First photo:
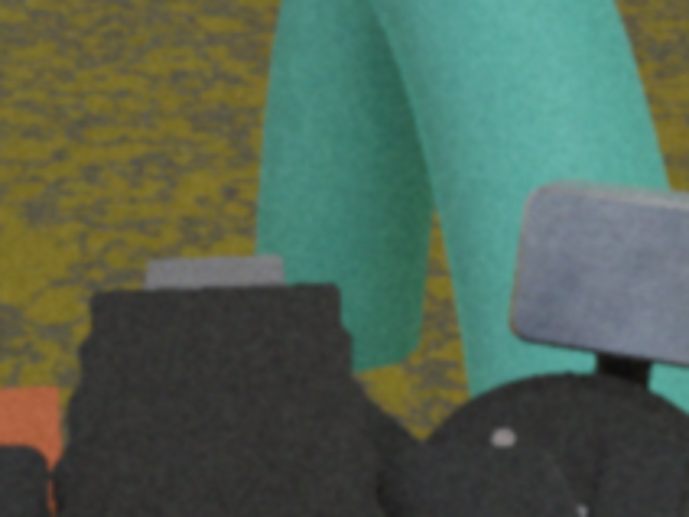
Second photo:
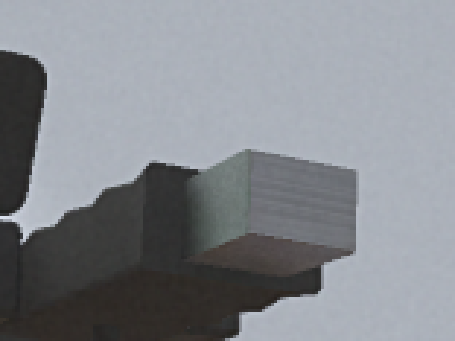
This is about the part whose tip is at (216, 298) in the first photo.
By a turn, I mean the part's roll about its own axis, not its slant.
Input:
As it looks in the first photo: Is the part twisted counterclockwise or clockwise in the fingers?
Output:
Counterclockwise

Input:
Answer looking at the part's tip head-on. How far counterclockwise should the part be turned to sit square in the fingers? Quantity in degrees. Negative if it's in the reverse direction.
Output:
2.4

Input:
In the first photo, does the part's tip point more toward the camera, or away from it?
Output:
Away
